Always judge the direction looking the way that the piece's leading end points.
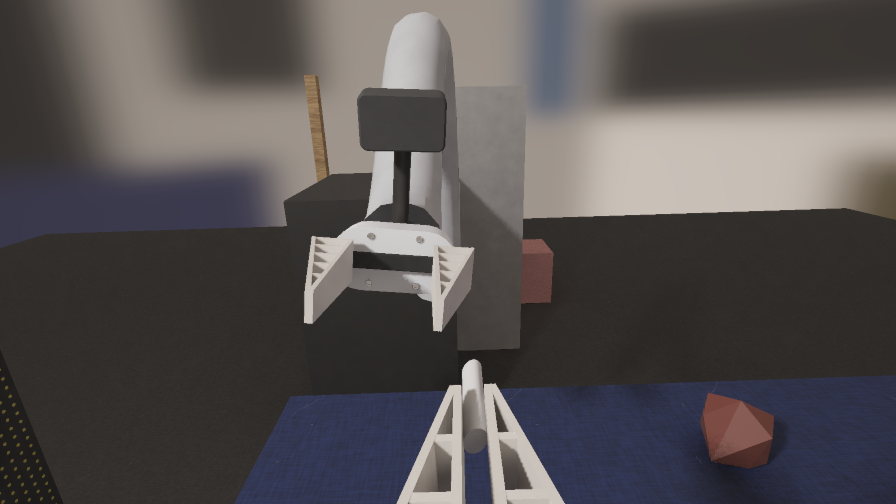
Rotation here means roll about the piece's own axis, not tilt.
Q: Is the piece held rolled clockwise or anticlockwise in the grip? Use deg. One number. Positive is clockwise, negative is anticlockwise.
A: 23
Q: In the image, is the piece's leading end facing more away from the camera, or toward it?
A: Away
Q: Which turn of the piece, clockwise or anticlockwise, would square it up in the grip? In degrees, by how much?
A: 23° anticlockwise
